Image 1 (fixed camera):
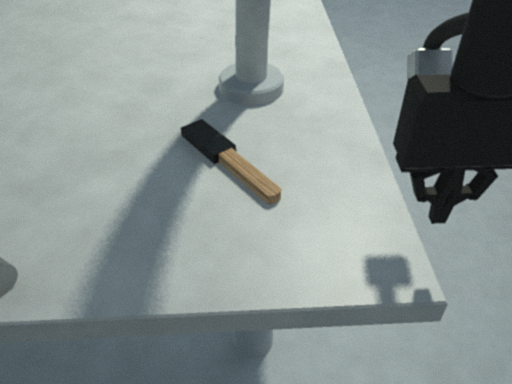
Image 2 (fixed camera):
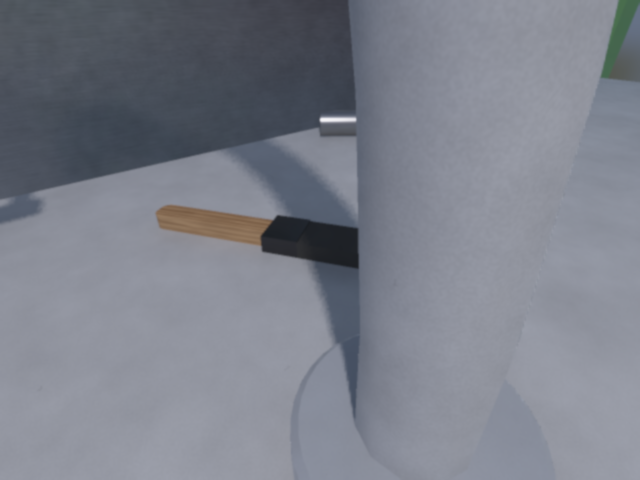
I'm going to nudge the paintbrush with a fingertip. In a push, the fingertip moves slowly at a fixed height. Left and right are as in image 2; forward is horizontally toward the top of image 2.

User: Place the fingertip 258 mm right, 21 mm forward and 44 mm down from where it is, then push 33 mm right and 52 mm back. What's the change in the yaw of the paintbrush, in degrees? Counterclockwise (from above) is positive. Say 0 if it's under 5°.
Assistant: -16
